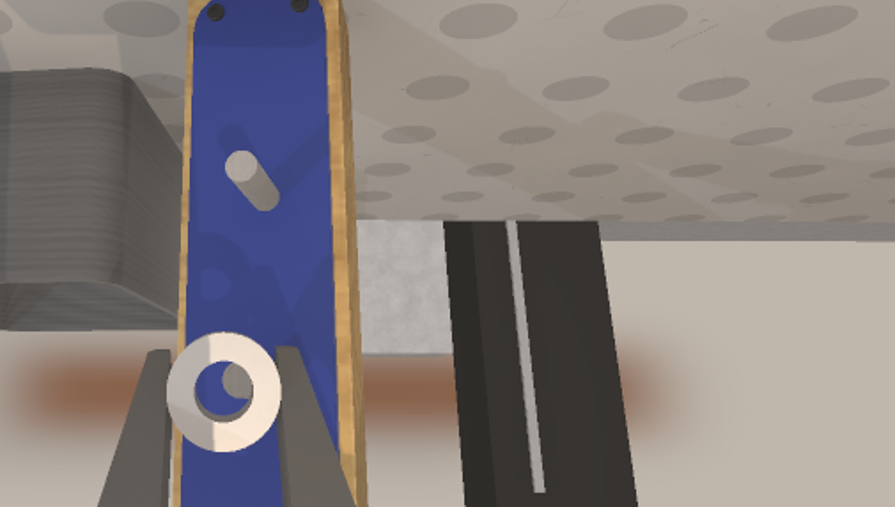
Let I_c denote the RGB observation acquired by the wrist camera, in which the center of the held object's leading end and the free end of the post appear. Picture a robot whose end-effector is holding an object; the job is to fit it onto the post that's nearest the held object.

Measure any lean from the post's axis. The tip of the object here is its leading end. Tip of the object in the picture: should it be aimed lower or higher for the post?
lower
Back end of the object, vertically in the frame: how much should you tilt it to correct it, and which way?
7°, up
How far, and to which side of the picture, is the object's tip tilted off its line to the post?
14° to the left
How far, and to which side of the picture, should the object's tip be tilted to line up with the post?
14° to the right
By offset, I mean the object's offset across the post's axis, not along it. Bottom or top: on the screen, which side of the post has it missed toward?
bottom
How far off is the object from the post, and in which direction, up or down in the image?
1.4 mm down
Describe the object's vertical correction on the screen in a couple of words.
Move it up
